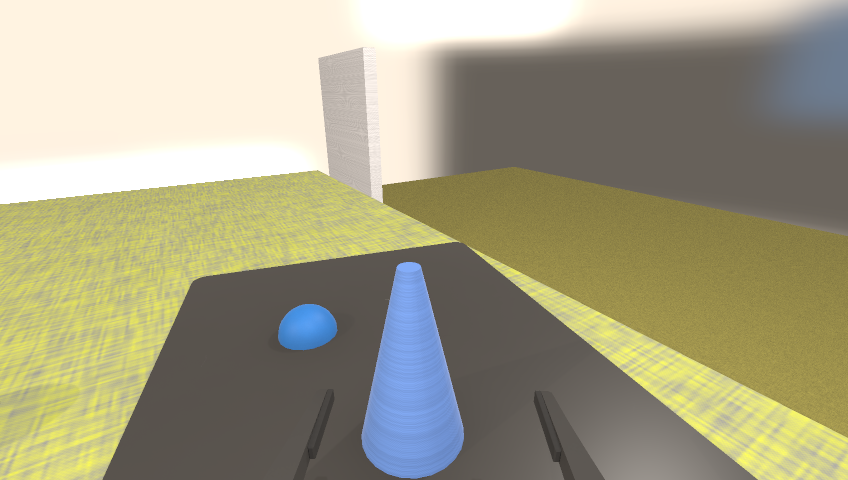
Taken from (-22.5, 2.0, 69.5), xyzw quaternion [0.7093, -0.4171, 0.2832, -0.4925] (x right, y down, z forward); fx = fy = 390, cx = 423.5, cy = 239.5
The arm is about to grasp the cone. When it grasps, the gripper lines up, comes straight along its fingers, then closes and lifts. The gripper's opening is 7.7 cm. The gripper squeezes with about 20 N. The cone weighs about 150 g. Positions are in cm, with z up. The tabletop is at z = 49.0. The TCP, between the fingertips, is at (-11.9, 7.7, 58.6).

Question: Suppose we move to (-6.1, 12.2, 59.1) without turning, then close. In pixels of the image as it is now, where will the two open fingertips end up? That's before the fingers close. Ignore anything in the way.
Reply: (342, 291) and (480, 291)

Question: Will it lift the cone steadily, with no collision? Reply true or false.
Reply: true
